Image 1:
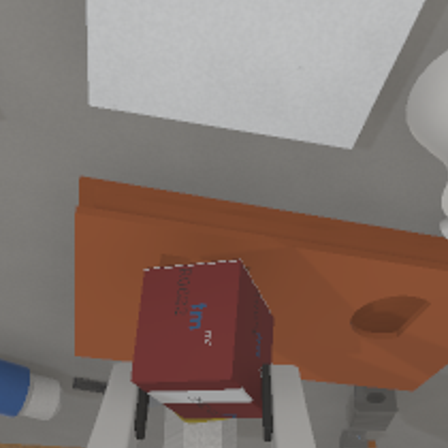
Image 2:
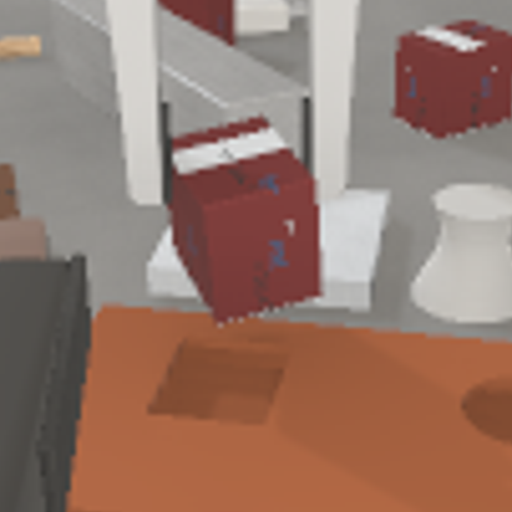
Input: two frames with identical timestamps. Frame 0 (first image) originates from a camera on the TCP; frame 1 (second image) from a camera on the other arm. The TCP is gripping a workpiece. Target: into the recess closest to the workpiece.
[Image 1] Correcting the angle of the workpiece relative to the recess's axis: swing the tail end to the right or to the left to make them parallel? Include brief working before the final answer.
Leading end at (213, 293)
20 mm back along its center line: (206, 379)
If it were straight, that would be at (213, 375)
The difference has a component of 6.5 px to the left
At about 4.8 px/mm, that's 6.5 / 4.8 = 1.4 mm
Its tail end leans asin(1.4 / 20) = 4° that way, so its leading end points to the right
Answer: right
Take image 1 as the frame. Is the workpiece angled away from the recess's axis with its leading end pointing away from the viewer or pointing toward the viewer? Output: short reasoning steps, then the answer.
If it were straight, the workpiece would be seen about 56° from end-on
It's seen about 63° from end-on
Its tail end leans 63 - 56 = 7° away from the viewer, so its leading end points toward the viewer
Answer: toward
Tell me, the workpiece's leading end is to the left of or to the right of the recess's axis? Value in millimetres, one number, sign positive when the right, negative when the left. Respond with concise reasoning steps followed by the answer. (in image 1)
Leading end at (213, 293), recess at (196, 292)
Gap along the axis ≈ 11.8 mm
Pushed straight in, it lands at (214, 249)
Its miss has a component of 17.1 px to the right
Scale that way ≈ 4.16 px/mm
Offset = 17.1 / 4.16 = 4.1 mm
Answer: 4.1
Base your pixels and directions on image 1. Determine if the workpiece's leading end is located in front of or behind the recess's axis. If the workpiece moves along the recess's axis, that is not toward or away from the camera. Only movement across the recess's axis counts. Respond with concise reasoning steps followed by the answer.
Image 1: leading end at (213, 293), recess at (196, 292)
Image 2: leading end at (246, 275), recess at (222, 378)
Let g be the gap along the axis, d the offset away from image 1's camera, and s the offset to the right in image 1
s ≈ 4.1 mm
In image 1 it looks 0.0 mm out along the axis: 0.83 g + 0.55 d - 0.01 s = 0.0
In image 2 it looks 19.3 mm out along the axis: 0.85 g - 0.52 d - 0.03 s = 19.3
Solving: g = 11.9 mm, d = -17.9 mm
Answer: in front
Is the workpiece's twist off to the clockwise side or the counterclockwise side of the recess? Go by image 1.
counterclockwise
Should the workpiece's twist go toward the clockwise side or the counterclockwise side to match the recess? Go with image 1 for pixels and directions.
clockwise
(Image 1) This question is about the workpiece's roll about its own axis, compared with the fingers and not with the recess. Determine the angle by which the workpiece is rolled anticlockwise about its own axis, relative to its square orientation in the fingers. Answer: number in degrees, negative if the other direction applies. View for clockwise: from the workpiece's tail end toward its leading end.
19
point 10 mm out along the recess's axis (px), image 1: (195, 327)
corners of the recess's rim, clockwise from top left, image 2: (184, 335), (293, 346), (264, 426), (144, 413)
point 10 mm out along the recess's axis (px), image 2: (220, 329)
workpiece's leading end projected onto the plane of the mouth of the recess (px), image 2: (247, 329)
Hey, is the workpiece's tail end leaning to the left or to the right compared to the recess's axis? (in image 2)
left
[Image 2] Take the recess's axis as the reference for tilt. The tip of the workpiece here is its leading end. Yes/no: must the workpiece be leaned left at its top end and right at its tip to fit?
no
